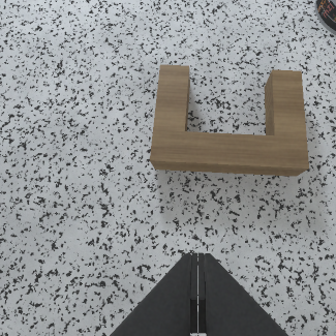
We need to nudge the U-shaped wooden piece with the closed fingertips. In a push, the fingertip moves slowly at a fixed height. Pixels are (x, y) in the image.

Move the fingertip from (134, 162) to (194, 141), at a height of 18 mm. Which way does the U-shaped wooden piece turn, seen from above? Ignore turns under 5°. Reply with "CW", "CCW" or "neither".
neither
